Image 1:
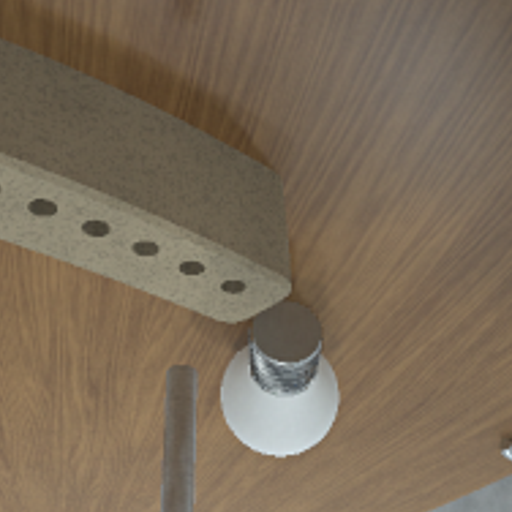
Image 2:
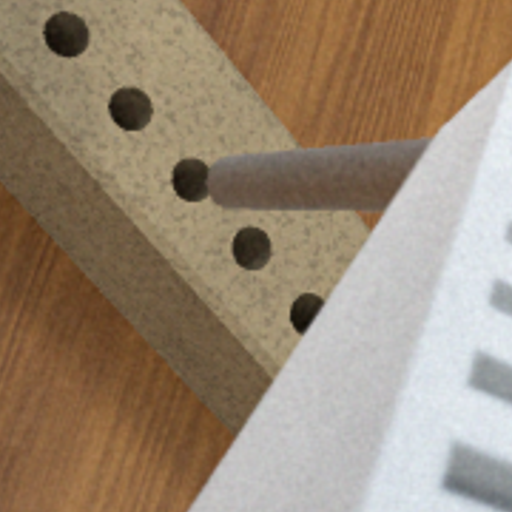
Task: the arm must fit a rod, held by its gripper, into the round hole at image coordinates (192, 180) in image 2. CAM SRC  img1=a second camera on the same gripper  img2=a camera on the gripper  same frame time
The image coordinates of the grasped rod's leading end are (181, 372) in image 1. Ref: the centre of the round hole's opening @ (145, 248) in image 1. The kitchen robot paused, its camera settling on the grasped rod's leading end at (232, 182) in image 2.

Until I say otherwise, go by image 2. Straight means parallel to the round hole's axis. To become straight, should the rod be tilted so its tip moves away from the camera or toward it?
It should be tilted so its tip moves toward the camera.

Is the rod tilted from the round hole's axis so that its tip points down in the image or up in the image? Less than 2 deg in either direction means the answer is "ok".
Up

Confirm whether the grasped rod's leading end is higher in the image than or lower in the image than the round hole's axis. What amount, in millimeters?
2.0 mm lower

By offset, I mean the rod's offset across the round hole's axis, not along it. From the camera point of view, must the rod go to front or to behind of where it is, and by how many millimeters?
To behind, 11.7 mm

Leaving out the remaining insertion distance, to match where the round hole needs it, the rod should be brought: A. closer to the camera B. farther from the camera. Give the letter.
B
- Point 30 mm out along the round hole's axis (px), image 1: (140, 359)
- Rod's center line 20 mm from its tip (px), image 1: (178, 461)
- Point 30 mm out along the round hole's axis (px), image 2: (284, 147)
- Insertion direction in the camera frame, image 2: [-0.53, 0.16, 0.84]
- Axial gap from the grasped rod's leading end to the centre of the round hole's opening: 36.3 mm
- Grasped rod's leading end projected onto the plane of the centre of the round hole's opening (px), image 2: (125, 217)
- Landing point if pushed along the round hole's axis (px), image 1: (183, 231)

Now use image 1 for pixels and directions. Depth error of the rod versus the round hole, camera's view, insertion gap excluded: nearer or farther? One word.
nearer

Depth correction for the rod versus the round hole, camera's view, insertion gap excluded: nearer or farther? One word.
farther
